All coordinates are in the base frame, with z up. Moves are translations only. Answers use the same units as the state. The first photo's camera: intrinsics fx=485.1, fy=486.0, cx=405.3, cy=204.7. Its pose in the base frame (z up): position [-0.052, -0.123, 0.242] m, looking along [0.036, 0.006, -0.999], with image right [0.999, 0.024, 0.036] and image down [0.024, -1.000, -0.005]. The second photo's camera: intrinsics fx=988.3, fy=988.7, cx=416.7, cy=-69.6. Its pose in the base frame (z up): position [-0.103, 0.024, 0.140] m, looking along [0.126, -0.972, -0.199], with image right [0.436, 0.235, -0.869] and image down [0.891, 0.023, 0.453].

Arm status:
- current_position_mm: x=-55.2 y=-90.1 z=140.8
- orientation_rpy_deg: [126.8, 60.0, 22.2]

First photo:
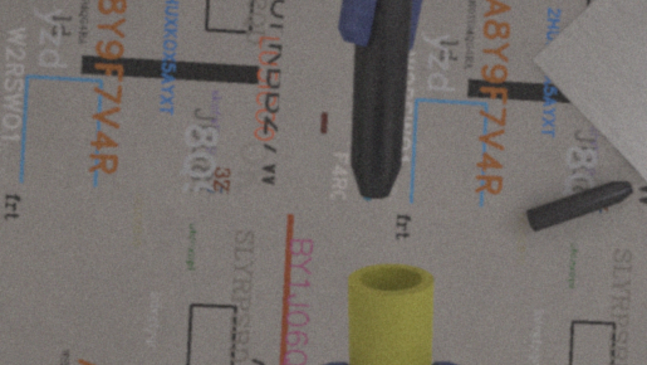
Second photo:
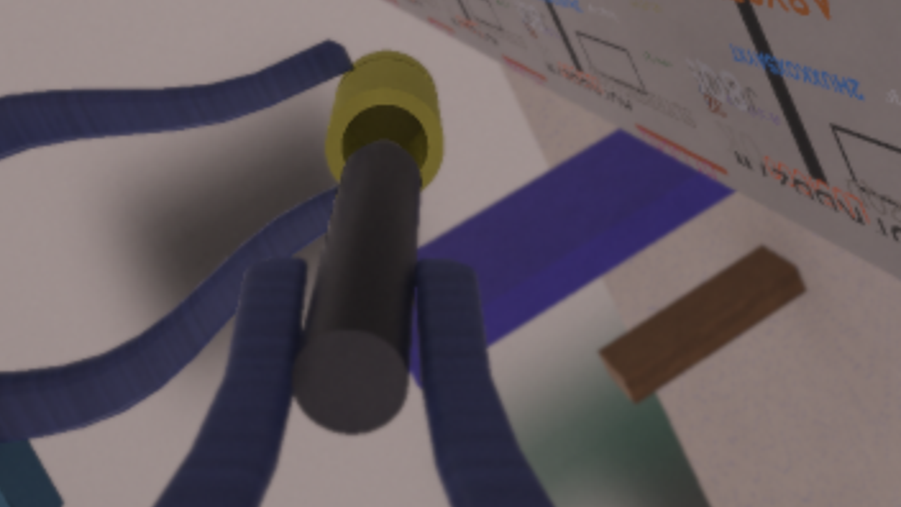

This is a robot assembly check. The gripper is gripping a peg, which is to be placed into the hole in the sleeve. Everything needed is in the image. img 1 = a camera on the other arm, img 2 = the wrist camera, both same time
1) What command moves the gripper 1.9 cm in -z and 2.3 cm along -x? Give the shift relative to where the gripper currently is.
x=-23.0 y=0.0 z=-19.0

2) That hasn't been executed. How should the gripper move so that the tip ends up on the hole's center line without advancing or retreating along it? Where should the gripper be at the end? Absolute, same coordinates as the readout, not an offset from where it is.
x=-51.3 y=-90.5 z=142.9

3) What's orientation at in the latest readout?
[126.8, 60.0, 22.2]
